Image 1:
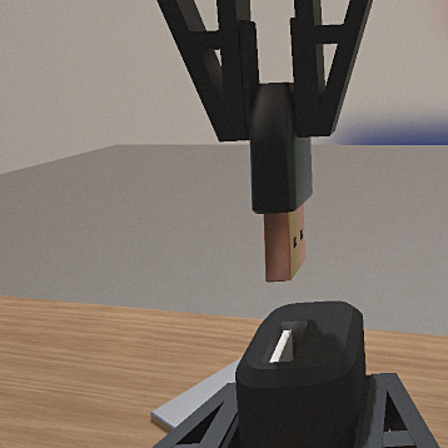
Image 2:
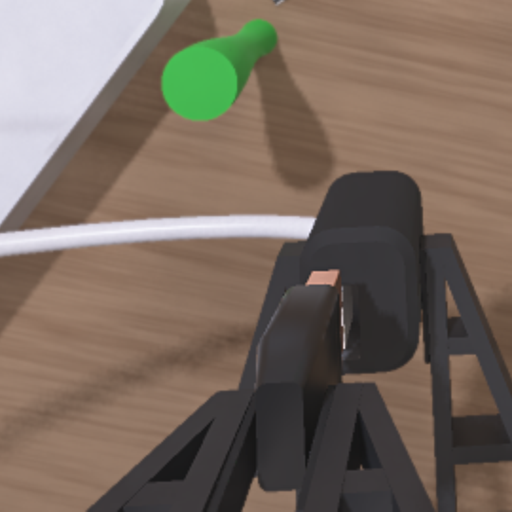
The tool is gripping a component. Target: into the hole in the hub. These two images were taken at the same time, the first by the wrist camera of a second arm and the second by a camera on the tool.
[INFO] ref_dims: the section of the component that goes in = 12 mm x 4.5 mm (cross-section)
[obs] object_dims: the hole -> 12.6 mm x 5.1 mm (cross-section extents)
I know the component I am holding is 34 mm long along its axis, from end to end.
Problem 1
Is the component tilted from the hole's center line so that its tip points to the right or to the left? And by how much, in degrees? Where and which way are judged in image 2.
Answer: 1° right
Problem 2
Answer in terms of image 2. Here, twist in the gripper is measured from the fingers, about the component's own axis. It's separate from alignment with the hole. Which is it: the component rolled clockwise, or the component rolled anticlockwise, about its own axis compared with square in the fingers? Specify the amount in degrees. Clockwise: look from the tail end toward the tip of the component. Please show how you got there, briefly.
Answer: Across its tip, its midline runs from [312, 311] to [342, 309]
Square in the fingers, that would run from [312, 311] to [342, 309]
So it's rolled about 0°
So: 0°
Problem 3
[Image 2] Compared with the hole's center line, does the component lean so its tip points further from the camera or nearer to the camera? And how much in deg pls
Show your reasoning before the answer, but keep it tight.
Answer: Tip at [327, 310]
30 mm back along its center line: [287, 417]
If it were straight, that would be at [287, 442]
The difference has a component of 23.7 px nearer to the camera
At about 8.43 px/mm, that's 23.7 / 8.43 = 2.8 mm
Its tail end leans asin(2.8 / 30) = 5° that way, so its tip points further from the camera
So: 5° further
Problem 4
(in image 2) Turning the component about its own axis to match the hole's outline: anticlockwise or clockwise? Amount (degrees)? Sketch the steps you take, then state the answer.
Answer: Across its tip, its midline runs from [312, 311] to [342, 309]
Matched to the hole, that would run from [312, 311] to [342, 309]
So it's rolled about 0°
So: 0°
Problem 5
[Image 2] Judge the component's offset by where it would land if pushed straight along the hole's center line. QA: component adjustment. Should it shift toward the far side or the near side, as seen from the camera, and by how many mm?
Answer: Far side, 6.3 mm
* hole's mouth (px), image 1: [286, 340]
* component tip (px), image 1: [286, 270]
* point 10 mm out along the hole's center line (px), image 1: [282, 282]
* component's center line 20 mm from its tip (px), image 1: [283, 159]
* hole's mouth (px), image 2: [344, 322]
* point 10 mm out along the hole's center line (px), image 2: [335, 357]
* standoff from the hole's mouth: 9.1 mm
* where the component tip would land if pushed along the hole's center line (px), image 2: [336, 282]
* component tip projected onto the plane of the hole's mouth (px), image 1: [289, 319]
